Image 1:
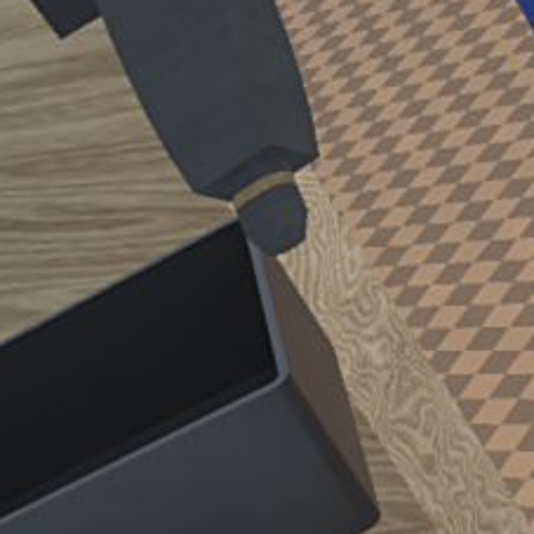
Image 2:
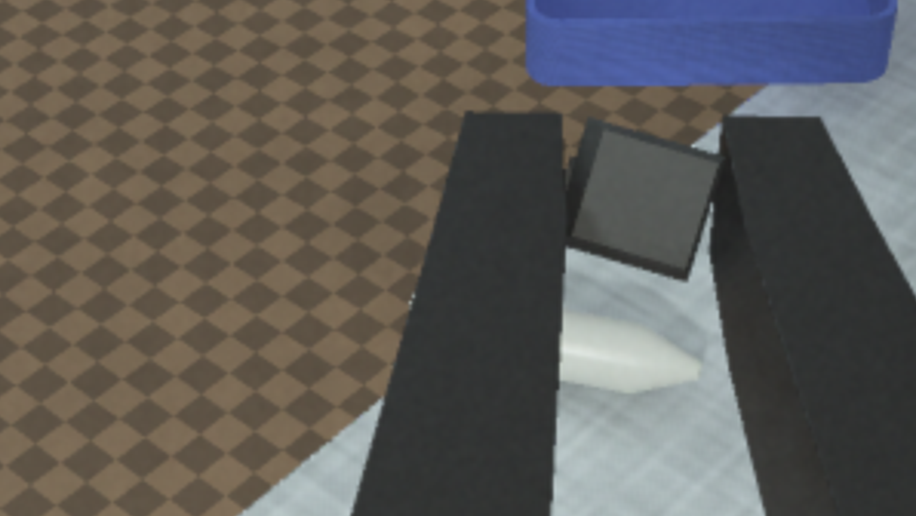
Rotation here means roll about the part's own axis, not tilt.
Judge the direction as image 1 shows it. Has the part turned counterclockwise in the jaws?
yes
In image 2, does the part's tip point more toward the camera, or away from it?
away
